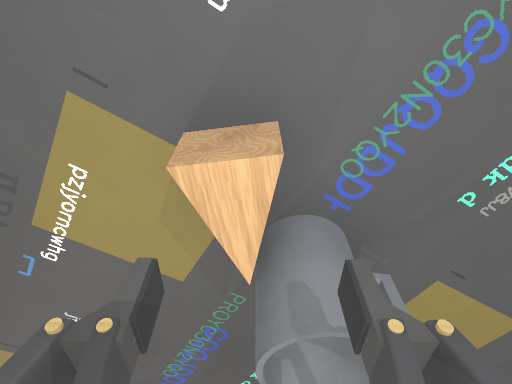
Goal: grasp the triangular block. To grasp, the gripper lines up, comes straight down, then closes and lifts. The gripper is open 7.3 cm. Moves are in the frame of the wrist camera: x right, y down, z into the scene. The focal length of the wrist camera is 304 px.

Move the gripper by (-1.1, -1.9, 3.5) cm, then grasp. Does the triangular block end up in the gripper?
No.

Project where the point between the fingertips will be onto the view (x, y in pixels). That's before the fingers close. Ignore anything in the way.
(230, 221)

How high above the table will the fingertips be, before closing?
5.0 cm

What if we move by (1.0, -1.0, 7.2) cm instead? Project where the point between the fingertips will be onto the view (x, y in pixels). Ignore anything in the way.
(268, 229)

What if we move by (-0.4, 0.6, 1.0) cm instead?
(243, 282)

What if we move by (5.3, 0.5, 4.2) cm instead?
(349, 263)

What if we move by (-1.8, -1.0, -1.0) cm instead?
(203, 255)
